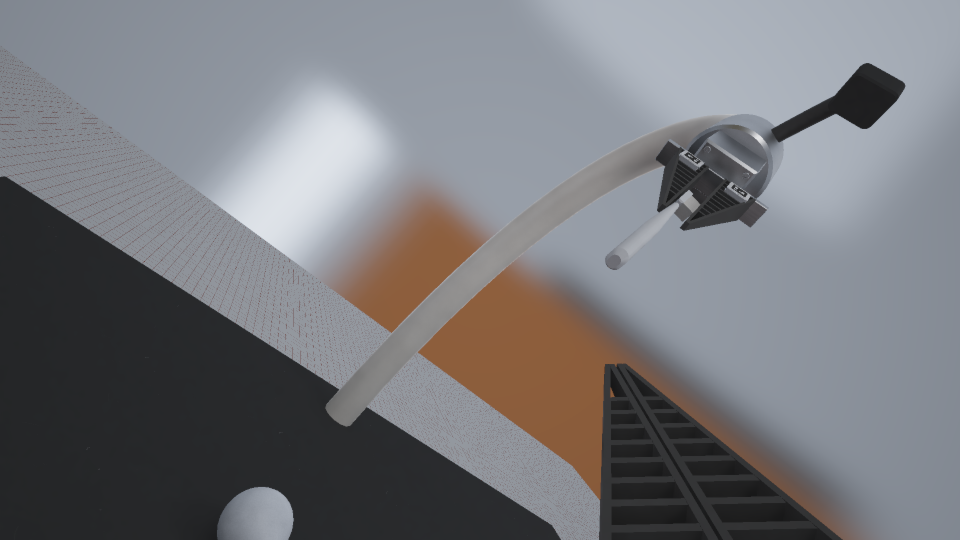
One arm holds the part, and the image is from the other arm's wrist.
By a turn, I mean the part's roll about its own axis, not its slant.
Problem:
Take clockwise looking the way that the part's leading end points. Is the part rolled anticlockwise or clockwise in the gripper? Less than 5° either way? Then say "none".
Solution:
anticlockwise
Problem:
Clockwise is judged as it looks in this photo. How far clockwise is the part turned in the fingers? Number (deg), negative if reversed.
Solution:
+11
